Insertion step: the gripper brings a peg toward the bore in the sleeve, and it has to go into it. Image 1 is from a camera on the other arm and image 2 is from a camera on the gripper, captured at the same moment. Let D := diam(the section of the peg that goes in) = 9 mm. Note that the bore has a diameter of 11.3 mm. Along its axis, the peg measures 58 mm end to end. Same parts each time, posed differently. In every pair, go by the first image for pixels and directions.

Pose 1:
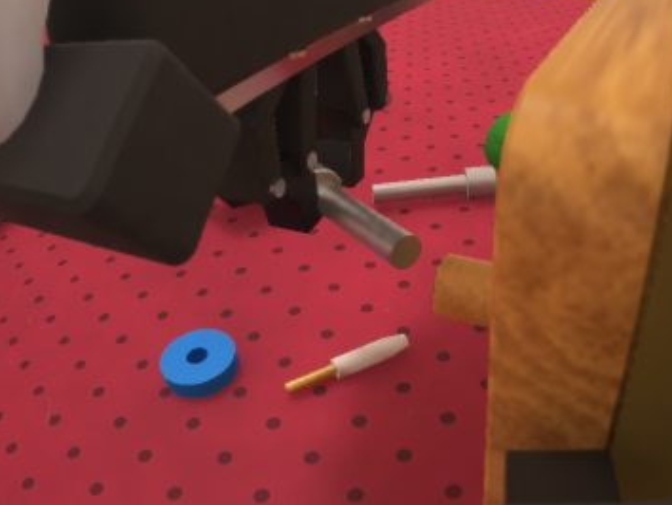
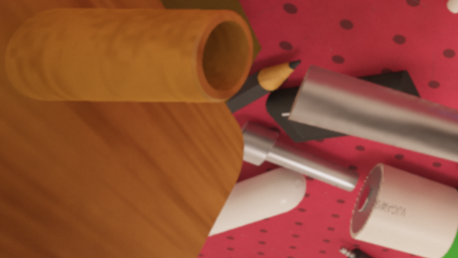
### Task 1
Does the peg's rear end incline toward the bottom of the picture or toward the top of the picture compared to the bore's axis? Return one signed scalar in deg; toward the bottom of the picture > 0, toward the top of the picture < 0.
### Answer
-15
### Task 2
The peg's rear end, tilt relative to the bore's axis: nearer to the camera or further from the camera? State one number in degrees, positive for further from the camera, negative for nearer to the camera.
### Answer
+27
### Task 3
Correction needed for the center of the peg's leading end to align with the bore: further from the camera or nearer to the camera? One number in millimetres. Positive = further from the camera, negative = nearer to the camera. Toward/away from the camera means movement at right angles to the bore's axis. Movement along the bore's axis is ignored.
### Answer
-2.1
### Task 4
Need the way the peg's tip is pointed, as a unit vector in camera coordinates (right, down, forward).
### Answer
[0.65, 0.42, -0.64]

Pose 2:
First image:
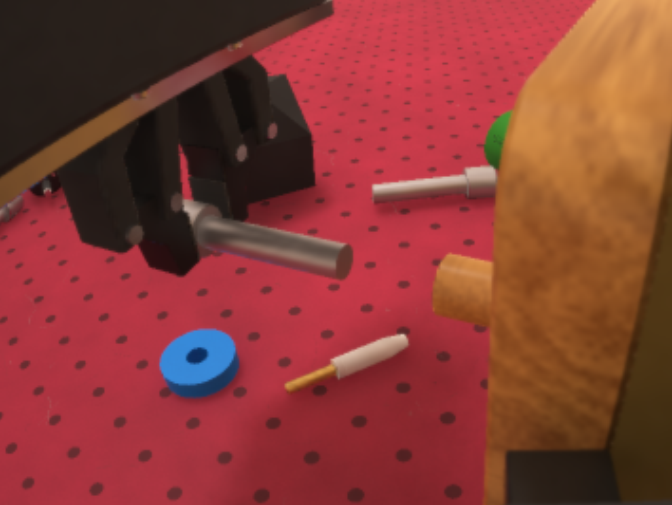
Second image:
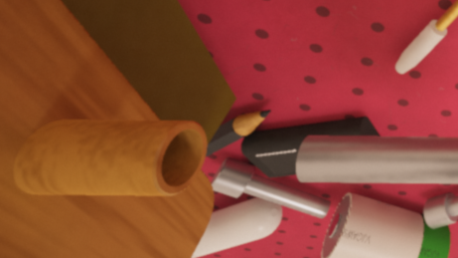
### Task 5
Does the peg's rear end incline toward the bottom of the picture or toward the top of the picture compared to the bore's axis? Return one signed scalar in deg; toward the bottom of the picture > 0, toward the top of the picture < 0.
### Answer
0
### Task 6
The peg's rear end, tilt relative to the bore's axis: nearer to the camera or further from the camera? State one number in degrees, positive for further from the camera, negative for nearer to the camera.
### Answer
0
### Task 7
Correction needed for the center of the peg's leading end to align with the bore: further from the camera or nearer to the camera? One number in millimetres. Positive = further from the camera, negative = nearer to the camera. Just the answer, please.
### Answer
0.0
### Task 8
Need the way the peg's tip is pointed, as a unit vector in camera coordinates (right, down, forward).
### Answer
[0.95, 0.21, -0.24]
